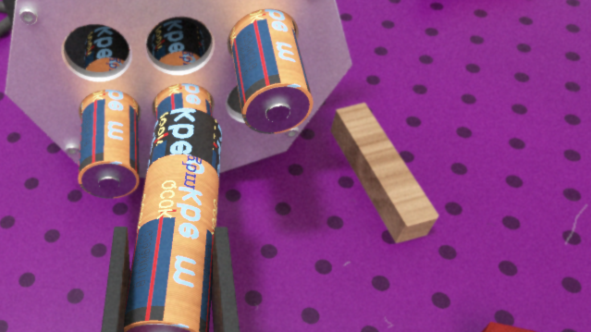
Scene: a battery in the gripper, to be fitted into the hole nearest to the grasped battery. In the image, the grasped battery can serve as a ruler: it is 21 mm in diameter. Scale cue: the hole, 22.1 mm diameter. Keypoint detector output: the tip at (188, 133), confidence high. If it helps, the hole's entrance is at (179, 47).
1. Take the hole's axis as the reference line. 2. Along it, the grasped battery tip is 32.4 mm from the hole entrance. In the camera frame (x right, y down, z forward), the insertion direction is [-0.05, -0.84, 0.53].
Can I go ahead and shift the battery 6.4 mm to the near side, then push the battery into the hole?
No. Swing the battery's back end 8° right and 4° to the far side, pivoting on its tip. Then make that move, and guide it straight in.
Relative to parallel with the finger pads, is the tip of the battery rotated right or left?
right
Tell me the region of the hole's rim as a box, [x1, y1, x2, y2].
[146, 18, 212, 73]
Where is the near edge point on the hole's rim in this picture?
(177, 18)
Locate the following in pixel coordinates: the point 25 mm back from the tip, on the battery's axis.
(180, 195)
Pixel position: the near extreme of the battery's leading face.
(186, 107)
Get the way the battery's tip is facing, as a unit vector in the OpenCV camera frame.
[0.10, -0.81, 0.57]
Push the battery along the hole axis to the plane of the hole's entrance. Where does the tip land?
(181, 62)
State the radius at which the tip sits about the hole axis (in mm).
6.5
